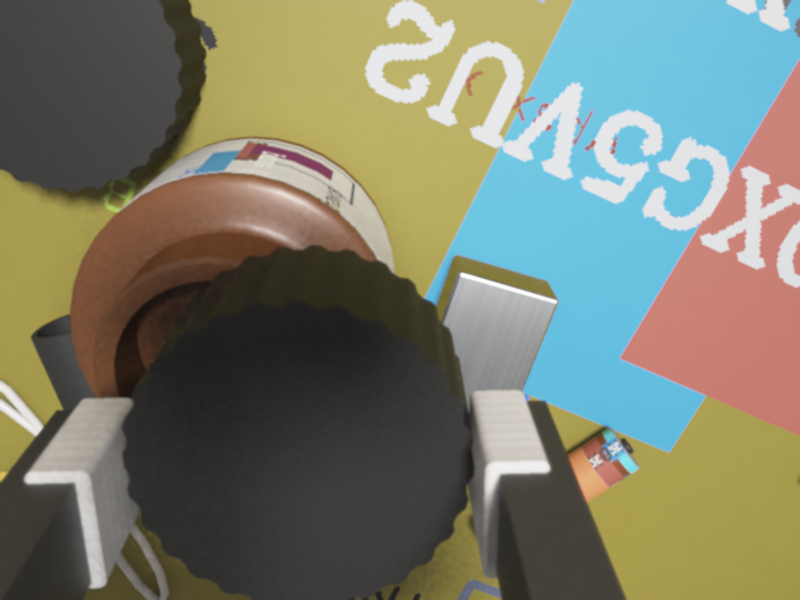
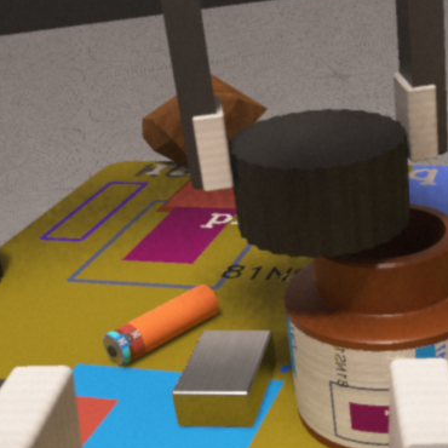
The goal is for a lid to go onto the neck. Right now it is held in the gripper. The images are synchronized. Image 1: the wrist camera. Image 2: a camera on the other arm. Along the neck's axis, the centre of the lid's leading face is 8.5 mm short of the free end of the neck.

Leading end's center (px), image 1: [314, 385]
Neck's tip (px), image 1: [217, 376]
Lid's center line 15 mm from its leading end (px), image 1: [306, 424]
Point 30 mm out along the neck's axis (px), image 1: [184, 457]
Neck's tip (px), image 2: [384, 231]
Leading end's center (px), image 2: [324, 219]
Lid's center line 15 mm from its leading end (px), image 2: [320, 175]
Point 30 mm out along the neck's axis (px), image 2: [378, 145]
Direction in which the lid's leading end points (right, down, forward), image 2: [0.07, 0.89, 0.44]
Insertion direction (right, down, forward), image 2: [0.08, 0.89, 0.44]
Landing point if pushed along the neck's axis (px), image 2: [326, 242]
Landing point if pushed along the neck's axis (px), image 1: [317, 366]
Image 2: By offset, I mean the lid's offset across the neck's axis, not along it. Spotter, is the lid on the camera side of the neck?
Yes
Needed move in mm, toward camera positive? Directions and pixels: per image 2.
-5 mm
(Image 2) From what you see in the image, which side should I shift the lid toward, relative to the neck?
The right
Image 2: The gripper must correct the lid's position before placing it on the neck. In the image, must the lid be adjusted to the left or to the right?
To the right
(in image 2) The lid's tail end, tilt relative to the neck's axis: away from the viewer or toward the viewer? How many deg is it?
0°
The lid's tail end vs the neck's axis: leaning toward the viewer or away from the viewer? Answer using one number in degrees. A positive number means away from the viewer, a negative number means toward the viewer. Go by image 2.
0
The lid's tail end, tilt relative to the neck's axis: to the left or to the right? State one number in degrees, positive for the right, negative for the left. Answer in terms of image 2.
+1
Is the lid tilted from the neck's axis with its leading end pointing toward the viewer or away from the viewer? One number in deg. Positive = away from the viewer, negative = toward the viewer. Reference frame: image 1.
0
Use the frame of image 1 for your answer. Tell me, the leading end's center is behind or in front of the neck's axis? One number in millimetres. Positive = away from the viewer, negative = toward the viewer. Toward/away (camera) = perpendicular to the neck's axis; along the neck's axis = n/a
-8
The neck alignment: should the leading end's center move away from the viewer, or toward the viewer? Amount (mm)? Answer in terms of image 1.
8 mm away
